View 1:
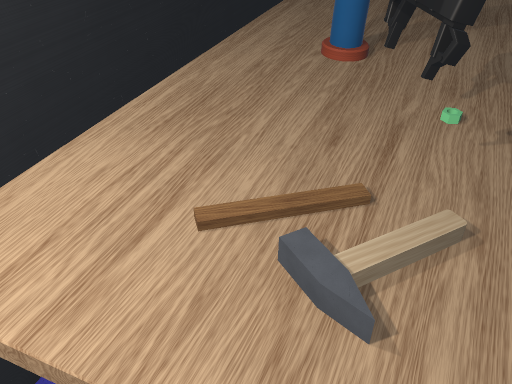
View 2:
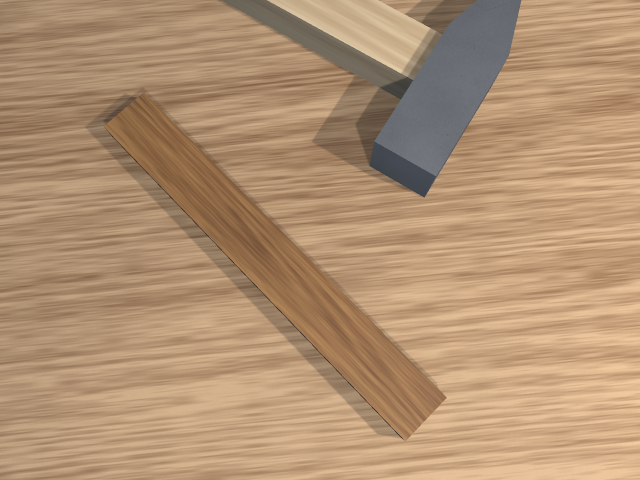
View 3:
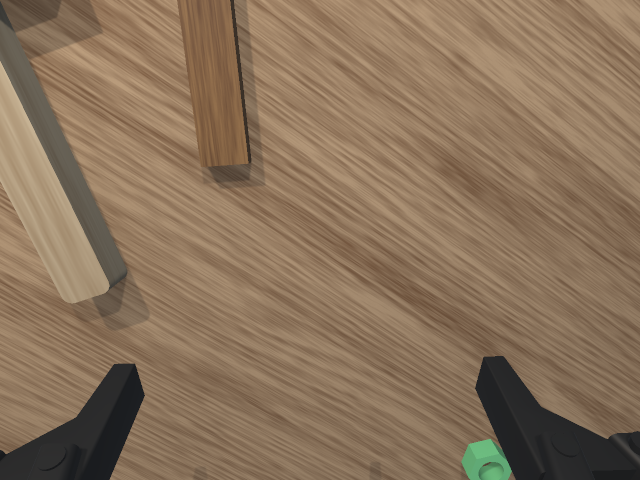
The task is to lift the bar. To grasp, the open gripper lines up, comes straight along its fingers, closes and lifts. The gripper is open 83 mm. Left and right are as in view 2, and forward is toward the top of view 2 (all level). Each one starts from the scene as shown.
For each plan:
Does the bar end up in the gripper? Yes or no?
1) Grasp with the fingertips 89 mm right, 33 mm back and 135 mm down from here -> Yes
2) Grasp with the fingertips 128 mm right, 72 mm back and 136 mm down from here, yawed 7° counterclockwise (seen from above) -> Yes
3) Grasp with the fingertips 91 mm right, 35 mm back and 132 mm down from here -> Yes
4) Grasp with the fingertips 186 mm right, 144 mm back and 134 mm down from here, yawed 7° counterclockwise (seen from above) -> Yes
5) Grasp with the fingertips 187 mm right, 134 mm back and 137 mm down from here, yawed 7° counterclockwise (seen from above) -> Yes
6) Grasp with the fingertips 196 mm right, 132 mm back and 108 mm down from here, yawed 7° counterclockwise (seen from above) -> No
